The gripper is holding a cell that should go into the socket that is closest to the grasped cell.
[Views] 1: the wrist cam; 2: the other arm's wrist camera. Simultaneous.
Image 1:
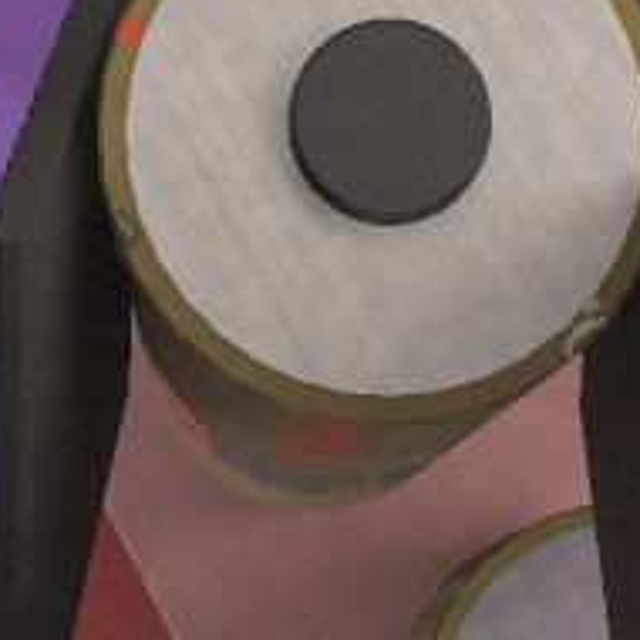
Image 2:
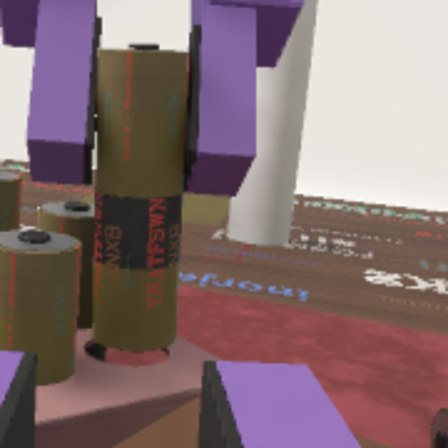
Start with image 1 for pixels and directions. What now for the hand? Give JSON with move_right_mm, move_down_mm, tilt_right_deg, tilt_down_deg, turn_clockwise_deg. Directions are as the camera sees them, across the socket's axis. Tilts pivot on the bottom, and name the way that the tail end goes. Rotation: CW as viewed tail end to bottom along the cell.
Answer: {"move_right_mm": 1.8, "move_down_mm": -1.8, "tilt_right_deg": -3, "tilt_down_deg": 0, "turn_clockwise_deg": 0}
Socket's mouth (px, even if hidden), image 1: (345, 307)
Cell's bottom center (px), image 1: (316, 331)
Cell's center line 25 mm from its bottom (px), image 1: (334, 280)
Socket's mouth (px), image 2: (126, 349)
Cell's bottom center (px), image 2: (134, 337)
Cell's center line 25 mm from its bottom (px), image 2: (137, 240)
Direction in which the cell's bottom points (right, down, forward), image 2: [-0.03, 0.97, 0.25]
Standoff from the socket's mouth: 2.7 mm
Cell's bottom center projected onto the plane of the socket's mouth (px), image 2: (133, 347)
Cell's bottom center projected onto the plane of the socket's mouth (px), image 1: (316, 336)
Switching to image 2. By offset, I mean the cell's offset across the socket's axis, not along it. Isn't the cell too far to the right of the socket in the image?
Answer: Yes
